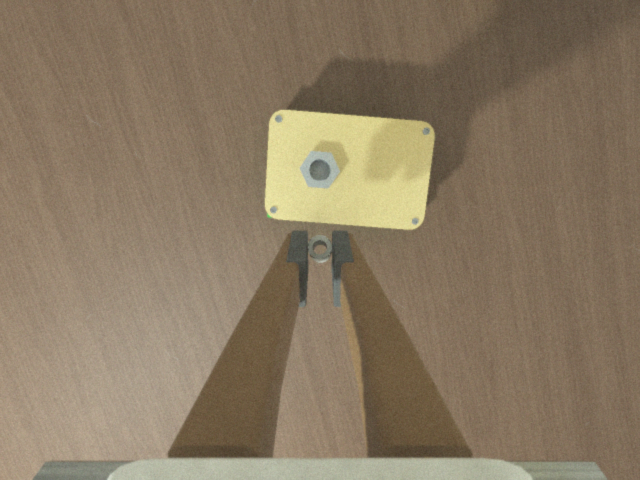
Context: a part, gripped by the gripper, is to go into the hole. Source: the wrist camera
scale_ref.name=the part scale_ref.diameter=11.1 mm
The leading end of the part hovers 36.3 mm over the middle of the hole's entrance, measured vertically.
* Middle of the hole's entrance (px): (319, 169)
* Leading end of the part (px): (320, 251)
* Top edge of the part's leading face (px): (320, 240)
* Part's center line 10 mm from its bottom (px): (320, 248)
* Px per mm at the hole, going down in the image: 1.8
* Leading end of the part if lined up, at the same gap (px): (319, 166)
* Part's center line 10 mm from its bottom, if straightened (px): (320, 255)
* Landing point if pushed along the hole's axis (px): (320, 239)
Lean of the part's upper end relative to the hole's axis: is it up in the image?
Yes
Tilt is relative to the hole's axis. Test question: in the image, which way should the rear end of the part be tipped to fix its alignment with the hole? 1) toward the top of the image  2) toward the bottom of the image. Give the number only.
2
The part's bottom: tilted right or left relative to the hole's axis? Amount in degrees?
Right, 2°
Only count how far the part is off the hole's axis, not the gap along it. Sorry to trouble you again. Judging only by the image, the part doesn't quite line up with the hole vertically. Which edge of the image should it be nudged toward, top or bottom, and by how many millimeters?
Top, 41 mm
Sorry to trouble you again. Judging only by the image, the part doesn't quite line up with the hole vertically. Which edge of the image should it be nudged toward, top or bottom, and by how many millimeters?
Top, 41 mm
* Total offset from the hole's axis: 41 mm
